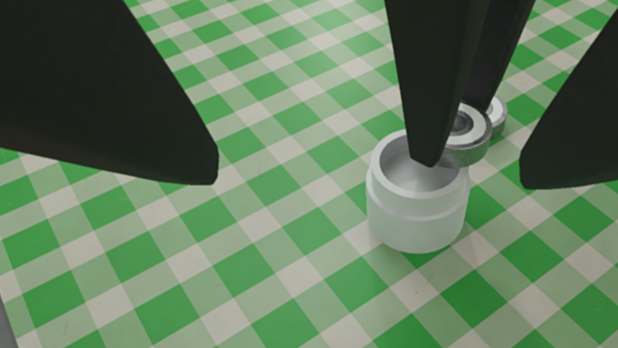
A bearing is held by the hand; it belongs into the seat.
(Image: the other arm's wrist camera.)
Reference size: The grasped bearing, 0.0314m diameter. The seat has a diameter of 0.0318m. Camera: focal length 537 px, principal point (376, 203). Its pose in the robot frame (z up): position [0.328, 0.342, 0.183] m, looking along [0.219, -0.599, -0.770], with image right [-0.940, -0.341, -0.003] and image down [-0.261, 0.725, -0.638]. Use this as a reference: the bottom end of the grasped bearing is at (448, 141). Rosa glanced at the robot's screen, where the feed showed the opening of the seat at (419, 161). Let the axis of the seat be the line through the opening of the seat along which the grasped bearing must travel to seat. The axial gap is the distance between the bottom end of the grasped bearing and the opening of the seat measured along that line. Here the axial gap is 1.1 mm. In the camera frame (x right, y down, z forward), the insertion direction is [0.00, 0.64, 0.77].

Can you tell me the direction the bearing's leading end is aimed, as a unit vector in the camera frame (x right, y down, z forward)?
[-0.02, 0.68, 0.74]
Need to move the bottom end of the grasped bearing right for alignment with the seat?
No
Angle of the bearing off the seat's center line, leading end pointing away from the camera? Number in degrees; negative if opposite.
-3
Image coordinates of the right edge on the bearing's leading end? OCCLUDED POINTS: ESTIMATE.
(488, 145)
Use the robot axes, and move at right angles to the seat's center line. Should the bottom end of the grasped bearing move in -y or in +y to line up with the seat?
+y
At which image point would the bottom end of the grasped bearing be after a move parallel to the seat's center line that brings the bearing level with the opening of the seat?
(448, 143)
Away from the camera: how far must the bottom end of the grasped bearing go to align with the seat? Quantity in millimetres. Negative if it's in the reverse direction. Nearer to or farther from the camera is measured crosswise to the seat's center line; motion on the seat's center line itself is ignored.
-12
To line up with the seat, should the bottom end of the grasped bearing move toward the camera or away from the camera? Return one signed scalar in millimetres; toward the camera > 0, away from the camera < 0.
12
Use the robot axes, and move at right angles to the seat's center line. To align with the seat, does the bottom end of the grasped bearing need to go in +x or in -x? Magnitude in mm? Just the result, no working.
+x, 8 mm
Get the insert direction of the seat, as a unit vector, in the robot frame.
[0.00, 0.00, -1.00]
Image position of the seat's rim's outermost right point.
(460, 165)
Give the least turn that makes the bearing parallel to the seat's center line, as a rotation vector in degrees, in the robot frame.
[-3, 0, 0]
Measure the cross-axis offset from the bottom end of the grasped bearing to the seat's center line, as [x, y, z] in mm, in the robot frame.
[7.8, 13.7, 0.0]
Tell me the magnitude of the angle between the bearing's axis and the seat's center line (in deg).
3°
